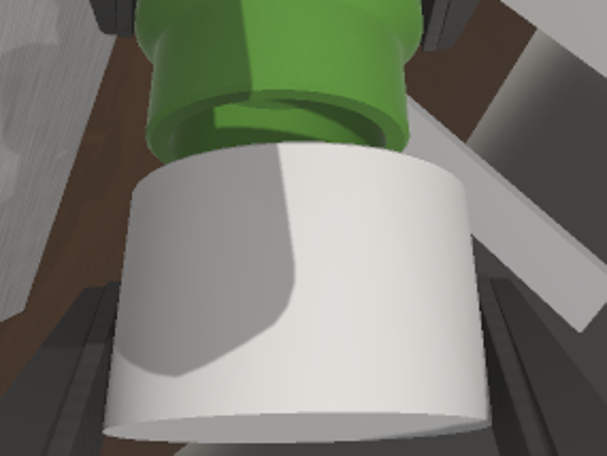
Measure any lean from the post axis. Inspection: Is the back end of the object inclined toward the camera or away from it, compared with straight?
The back end is inclined 2° away from the camera.
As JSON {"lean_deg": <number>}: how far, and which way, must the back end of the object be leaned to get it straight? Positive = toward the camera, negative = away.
{"lean_deg": 2}
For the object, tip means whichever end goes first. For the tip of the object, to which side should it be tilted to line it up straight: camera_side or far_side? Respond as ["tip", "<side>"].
["tip", "far_side"]
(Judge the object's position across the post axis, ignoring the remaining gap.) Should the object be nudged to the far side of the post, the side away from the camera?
Yes
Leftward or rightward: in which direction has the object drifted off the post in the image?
Rightward
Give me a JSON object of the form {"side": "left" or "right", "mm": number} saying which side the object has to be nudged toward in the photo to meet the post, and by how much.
{"side": "left", "mm": 2.8}
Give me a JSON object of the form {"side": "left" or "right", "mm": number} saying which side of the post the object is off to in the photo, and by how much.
{"side": "right", "mm": 2.8}
